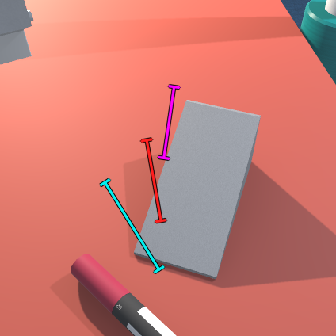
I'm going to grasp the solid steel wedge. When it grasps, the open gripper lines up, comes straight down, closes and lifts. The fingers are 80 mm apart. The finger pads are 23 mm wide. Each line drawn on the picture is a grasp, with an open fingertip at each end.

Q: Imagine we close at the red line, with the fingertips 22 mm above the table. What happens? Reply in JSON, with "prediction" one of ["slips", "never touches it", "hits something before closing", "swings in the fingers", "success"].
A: {"prediction": "slips"}
